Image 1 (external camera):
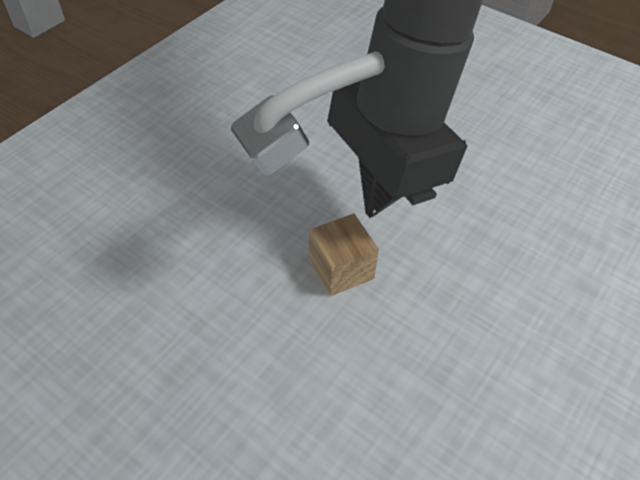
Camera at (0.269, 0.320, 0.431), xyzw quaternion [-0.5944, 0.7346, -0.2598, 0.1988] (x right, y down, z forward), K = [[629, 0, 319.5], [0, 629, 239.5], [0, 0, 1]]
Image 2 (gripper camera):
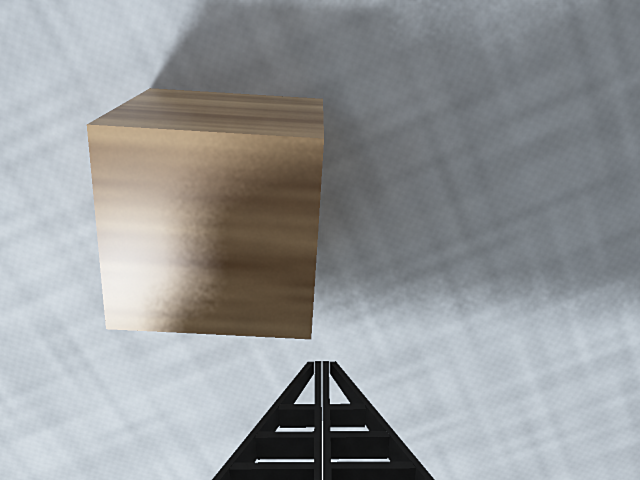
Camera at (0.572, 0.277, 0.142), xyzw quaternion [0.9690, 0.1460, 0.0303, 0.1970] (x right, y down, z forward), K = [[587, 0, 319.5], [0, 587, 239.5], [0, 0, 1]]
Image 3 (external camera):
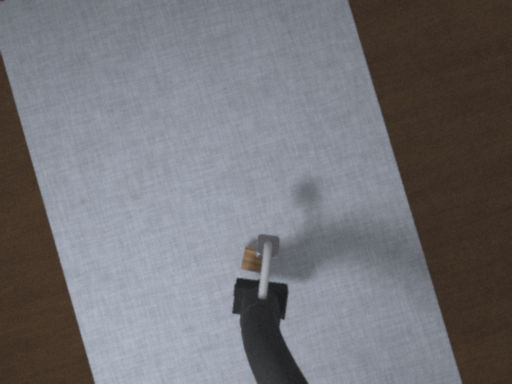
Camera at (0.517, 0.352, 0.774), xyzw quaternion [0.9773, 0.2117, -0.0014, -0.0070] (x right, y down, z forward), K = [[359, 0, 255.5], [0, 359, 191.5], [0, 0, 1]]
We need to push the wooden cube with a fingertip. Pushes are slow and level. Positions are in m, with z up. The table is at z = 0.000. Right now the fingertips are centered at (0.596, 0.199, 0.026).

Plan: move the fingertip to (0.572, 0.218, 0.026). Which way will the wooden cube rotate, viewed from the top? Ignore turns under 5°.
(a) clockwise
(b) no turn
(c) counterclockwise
b
